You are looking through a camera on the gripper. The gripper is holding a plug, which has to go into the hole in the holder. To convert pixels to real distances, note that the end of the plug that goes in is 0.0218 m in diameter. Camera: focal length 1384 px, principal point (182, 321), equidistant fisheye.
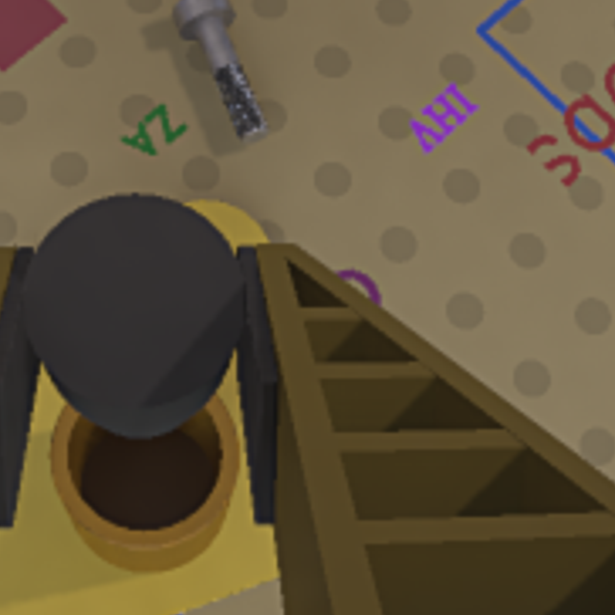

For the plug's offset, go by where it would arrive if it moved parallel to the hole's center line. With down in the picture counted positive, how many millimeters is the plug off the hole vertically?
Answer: -4.5 mm
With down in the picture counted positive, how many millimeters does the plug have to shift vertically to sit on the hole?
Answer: 4.5 mm
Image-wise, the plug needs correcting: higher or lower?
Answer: Lower
